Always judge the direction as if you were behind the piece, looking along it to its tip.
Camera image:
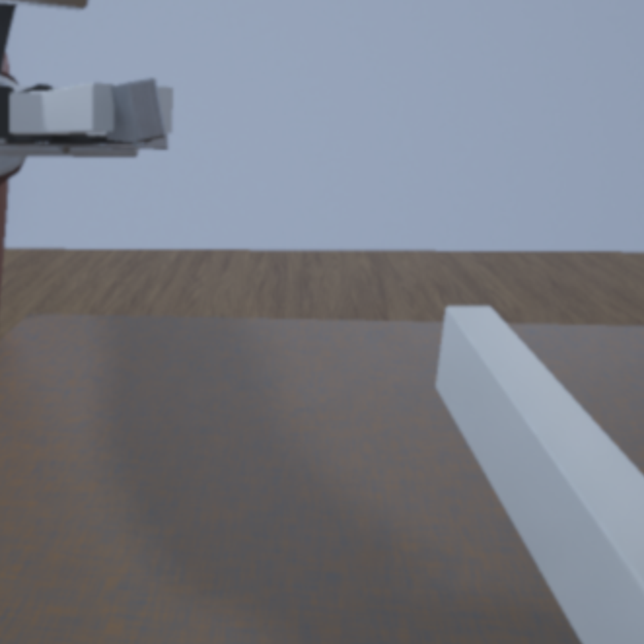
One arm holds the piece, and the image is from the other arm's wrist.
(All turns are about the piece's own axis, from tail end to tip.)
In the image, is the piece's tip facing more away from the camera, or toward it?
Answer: toward
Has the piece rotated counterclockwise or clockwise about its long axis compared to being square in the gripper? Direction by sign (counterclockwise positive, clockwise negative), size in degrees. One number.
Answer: -13
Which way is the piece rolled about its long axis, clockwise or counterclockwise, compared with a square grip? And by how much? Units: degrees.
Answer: 13° clockwise
